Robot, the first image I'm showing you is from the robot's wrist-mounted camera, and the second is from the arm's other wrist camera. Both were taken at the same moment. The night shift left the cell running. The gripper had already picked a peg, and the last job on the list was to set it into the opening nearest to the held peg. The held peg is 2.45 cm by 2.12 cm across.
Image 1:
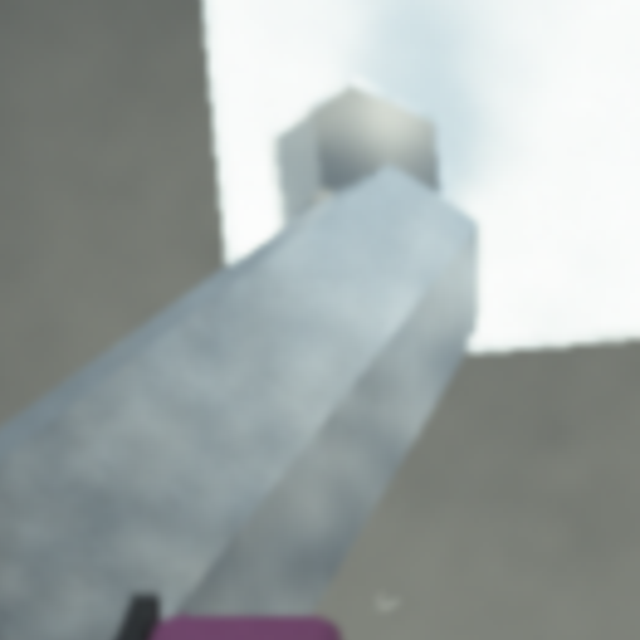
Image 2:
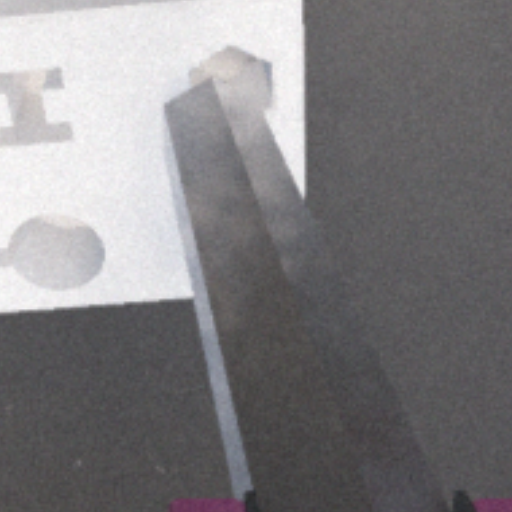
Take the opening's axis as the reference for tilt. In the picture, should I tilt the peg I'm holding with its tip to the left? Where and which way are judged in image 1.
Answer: Yes

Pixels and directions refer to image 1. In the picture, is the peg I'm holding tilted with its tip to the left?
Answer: No

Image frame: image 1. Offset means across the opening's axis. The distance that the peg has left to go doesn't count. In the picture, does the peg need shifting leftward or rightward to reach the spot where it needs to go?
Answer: It needs shifting leftward.

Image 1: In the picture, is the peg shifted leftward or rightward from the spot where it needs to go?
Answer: It's shifted rightward.

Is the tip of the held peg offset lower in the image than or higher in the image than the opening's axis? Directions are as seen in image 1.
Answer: lower

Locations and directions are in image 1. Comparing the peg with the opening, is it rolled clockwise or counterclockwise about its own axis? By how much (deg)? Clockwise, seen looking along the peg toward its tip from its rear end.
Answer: clockwise, 6°
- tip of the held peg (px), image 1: (388,271)
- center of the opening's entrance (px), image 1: (358,177)
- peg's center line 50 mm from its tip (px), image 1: (253,416)
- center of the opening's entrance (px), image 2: (232,90)
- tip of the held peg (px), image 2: (209,126)
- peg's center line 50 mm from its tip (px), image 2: (255,263)
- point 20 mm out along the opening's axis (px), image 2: (238,127)
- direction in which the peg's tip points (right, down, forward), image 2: [-0.10, -0.48, 0.87]
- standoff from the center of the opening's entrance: 29.5 mm
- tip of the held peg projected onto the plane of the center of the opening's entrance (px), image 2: (203,70)
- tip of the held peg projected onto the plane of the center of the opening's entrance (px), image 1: (414,220)

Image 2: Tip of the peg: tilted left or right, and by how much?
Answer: Left by 6°

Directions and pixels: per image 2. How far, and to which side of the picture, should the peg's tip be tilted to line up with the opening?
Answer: 6° to the right
